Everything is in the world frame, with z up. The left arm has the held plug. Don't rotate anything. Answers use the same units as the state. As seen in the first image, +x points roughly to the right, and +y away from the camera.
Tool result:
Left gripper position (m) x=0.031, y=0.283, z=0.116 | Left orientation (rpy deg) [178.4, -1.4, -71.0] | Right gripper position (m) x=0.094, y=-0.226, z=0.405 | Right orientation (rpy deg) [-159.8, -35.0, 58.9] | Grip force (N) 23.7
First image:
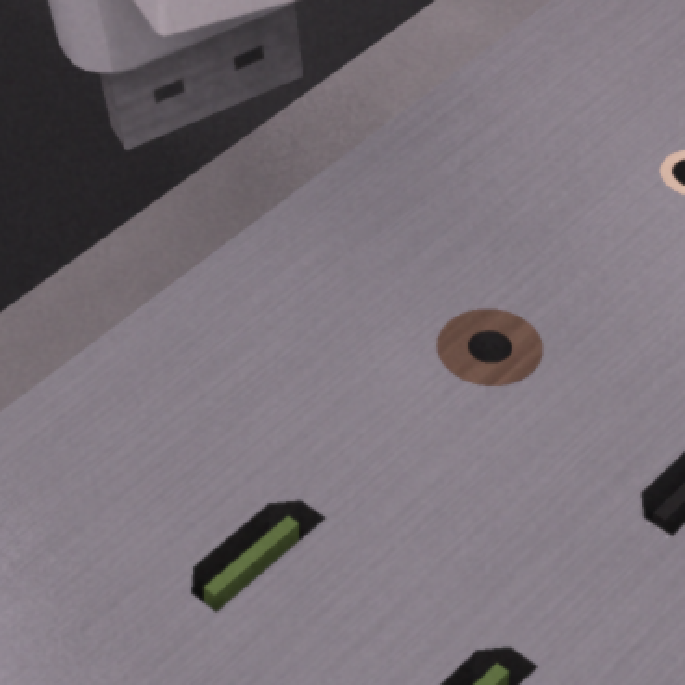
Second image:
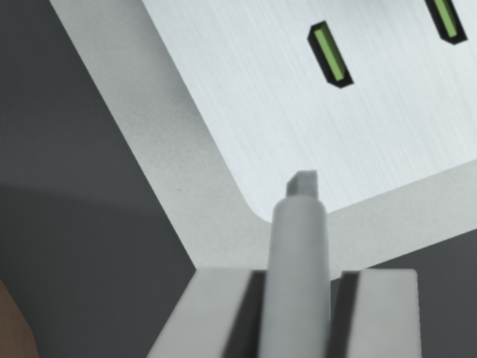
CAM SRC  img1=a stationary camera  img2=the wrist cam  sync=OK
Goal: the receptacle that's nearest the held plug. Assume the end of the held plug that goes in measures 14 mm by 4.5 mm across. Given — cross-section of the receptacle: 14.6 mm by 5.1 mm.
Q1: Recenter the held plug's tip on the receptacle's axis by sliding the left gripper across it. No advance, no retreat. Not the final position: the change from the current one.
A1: x=0.003, y=0.002, z=0.000
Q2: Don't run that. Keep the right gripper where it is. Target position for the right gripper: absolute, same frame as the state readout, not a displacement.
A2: x=0.094, y=-0.226, z=0.405
